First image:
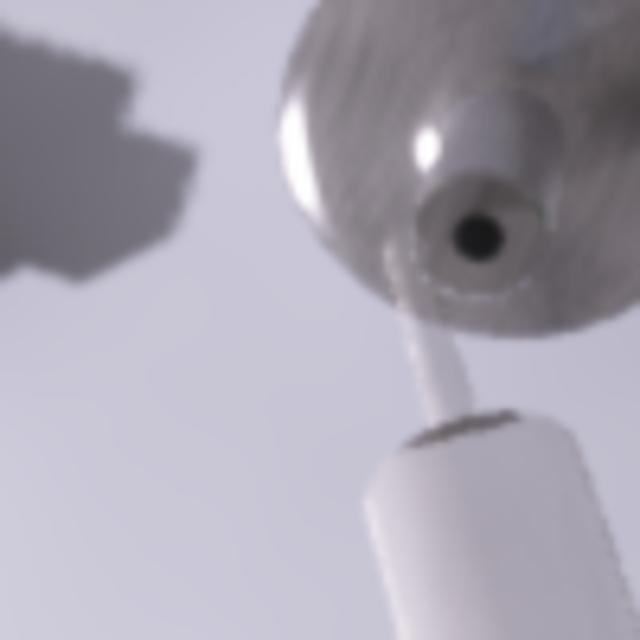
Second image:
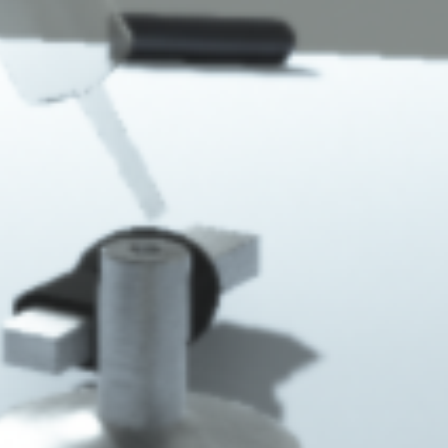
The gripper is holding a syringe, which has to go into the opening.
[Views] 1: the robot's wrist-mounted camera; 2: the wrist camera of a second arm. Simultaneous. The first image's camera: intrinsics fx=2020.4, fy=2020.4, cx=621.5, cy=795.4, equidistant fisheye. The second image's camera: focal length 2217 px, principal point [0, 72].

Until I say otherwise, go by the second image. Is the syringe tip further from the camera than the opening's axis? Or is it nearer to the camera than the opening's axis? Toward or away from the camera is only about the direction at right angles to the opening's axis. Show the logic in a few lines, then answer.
The second image: tip at [157, 213], opening at [145, 249]
The first image: tip at [402, 244], opening at [478, 237]
Let g be the gap along the axis, d the offset away from the second image's camera, and s the offset to the right in the second image
s ≈ 1.4 mm
In the second image it looks 4.6 mm out along the axis: 0.96 g + 0.27 d = 4.6
In the first image it looks -5.5 mm across the axis (right is positive): -0.93 d - 0.38 s = -5.5
Solving: g = 3.3 mm, d = 5.3 mm
Final answer: Further
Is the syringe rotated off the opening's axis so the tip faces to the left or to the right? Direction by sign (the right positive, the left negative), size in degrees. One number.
27
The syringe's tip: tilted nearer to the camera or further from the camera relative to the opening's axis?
Further
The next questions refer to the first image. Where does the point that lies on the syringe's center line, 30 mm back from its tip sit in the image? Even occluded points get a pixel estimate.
[497, 558]
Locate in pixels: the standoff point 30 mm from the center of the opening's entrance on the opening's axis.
[431, 410]
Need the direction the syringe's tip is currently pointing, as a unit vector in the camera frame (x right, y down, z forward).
[-0.28, -0.86, 0.42]
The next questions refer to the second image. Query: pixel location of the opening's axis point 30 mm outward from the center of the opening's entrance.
[152, 11]
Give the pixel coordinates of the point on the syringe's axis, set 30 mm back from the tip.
[51, 22]
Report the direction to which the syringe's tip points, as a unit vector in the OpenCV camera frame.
[0.46, 0.80, 0.39]
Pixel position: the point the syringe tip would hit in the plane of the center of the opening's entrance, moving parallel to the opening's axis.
[156, 238]
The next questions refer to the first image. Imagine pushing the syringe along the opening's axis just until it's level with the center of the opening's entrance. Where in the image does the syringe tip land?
[407, 228]
